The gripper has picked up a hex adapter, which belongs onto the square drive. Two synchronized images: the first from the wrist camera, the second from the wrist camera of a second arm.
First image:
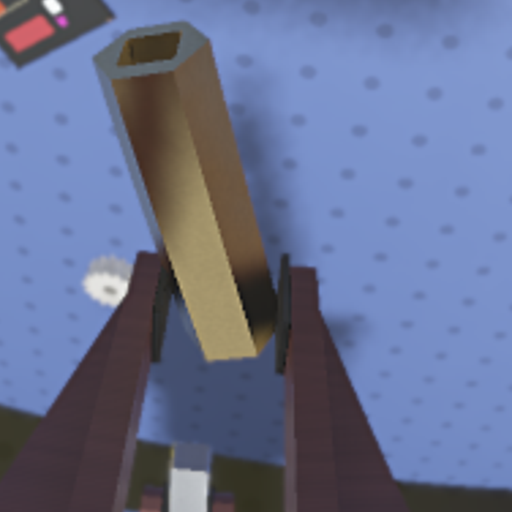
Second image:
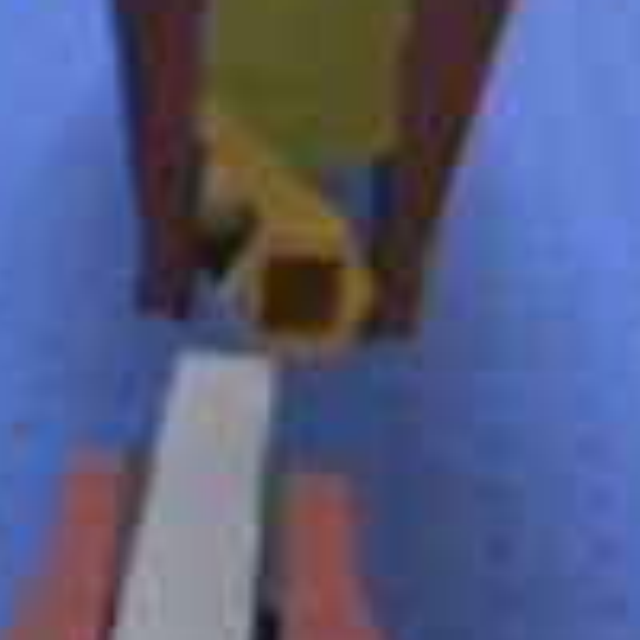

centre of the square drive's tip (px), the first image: (191, 456)
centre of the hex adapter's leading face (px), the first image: (234, 328)
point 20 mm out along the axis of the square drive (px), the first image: (195, 382)
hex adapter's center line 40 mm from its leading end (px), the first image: (160, 85)
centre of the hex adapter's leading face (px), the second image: (301, 293)
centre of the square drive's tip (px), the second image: (223, 398)
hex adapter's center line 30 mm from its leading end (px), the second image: (219, 196)
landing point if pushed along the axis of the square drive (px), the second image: (293, 428)
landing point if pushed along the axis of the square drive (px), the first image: (222, 451)

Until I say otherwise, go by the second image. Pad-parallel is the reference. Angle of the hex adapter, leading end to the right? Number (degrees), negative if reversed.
16

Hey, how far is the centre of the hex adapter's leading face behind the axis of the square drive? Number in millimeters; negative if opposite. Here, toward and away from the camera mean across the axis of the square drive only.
1.6
